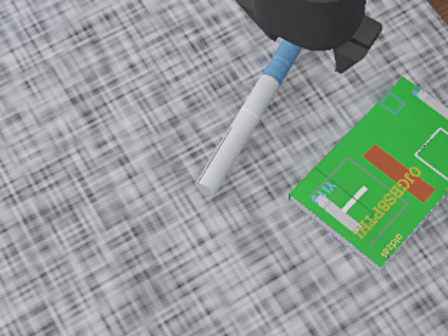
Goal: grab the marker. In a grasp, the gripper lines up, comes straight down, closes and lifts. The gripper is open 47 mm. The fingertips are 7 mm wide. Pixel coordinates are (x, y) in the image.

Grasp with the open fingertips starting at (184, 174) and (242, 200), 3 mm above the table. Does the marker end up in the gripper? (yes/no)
yes
